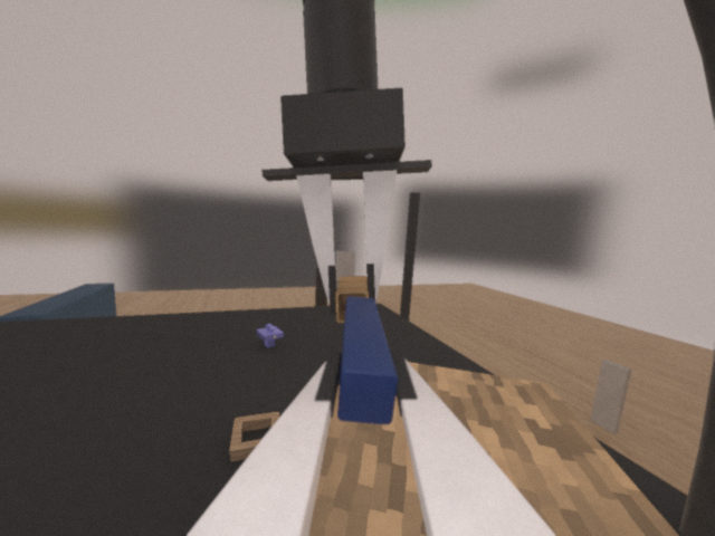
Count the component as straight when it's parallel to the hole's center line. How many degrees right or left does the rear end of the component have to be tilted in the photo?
2° left.
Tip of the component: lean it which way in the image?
Right
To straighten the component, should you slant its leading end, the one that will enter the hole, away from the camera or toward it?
away
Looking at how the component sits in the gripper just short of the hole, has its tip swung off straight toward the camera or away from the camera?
Its tip has swung 2° toward the camera.
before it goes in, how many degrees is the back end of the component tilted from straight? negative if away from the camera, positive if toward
-2°
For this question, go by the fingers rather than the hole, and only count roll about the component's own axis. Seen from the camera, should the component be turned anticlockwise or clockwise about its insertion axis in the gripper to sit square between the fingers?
Anticlockwise
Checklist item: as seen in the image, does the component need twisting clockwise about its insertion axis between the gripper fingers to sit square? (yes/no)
No
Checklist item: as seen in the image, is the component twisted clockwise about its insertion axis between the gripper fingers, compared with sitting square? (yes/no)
Yes
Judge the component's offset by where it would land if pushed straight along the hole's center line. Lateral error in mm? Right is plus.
5 mm
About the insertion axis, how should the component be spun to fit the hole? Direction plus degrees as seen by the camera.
CCW 9°
